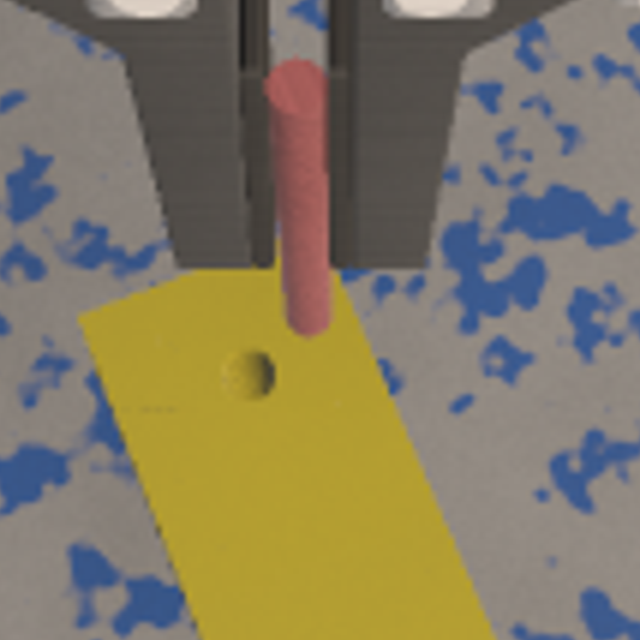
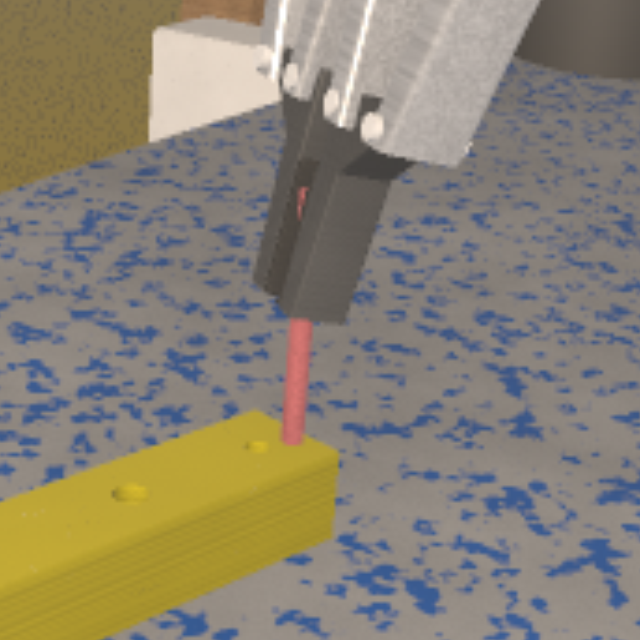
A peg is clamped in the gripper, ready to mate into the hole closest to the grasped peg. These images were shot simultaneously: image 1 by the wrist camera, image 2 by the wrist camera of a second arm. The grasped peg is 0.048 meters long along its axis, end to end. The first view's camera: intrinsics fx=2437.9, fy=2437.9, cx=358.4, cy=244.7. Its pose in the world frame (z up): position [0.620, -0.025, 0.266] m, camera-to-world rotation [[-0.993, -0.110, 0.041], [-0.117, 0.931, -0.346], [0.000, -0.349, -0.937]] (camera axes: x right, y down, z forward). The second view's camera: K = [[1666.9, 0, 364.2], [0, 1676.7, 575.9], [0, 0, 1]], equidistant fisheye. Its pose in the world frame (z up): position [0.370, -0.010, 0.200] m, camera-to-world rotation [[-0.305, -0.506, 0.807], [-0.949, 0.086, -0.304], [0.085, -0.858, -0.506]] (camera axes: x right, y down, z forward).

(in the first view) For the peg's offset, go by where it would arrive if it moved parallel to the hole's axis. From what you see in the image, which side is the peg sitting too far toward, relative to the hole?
The right
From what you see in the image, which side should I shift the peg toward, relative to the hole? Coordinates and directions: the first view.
The left
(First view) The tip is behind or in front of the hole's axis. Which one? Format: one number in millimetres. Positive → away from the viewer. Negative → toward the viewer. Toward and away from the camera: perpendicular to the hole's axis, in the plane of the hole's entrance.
4.0
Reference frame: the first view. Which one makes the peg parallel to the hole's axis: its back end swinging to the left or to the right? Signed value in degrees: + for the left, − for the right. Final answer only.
0.1
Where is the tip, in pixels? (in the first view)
[308, 314]
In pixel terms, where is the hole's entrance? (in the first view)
[248, 375]
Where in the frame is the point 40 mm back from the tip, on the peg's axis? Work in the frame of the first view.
[298, 131]
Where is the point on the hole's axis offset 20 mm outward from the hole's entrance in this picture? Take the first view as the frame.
[237, 300]
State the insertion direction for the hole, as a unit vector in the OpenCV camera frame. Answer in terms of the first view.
[0.00, 0.35, 0.94]
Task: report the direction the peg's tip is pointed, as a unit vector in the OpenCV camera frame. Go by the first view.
[0.00, 0.35, 0.94]
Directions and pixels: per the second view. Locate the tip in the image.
[292, 440]
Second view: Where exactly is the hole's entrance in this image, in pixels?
[257, 446]
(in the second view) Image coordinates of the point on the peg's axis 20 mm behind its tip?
[300, 339]
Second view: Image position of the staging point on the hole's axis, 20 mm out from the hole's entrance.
[263, 347]
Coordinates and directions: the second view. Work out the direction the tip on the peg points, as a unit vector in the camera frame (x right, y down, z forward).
[-0.09, 0.86, 0.51]
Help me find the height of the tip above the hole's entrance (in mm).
3.2 mm
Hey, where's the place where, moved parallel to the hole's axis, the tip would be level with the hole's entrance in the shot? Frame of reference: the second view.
[291, 456]
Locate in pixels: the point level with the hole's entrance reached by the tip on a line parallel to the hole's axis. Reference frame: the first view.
[309, 325]
